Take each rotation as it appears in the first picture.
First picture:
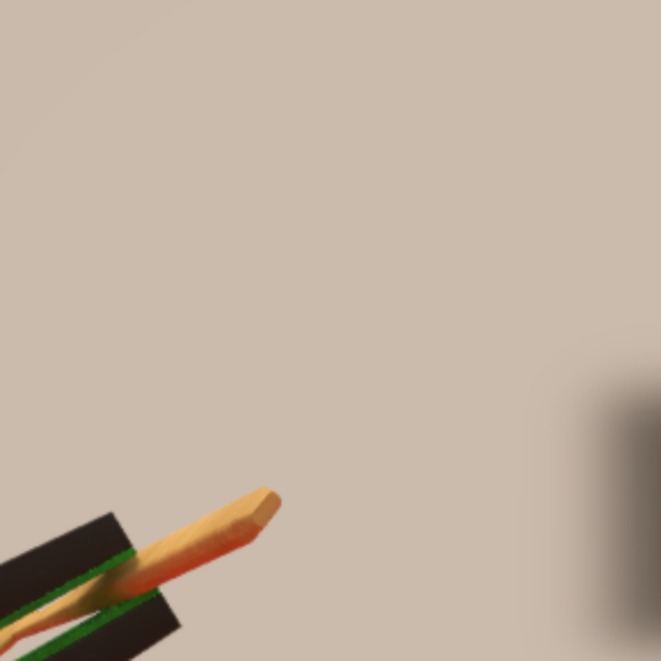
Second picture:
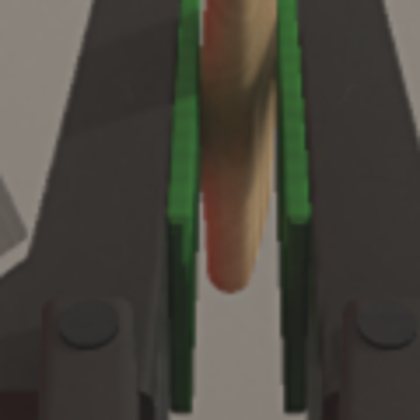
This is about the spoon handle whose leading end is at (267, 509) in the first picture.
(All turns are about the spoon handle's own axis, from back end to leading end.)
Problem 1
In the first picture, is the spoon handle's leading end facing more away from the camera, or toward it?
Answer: toward

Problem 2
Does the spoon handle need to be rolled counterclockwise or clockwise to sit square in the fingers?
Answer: clockwise
